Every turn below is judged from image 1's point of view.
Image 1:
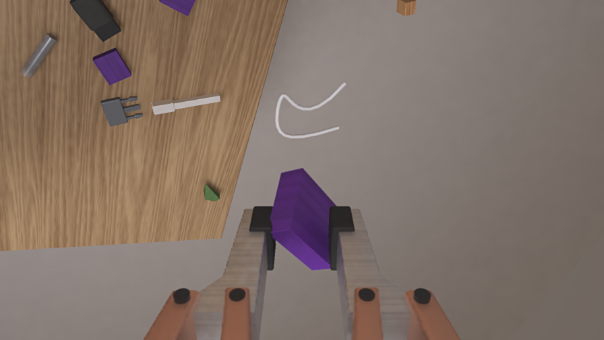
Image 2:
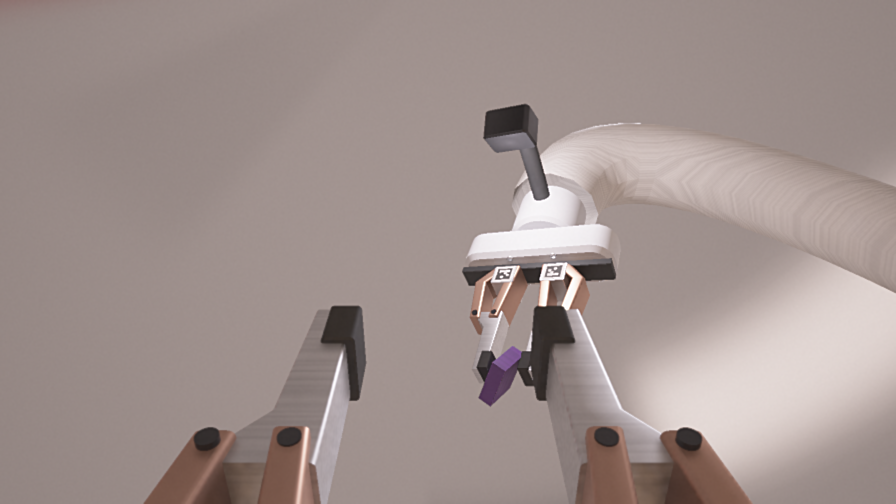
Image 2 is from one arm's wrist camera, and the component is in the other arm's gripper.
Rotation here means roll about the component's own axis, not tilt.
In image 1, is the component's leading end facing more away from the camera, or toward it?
Away
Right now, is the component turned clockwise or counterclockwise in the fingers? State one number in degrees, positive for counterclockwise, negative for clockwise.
31
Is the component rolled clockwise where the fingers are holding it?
No
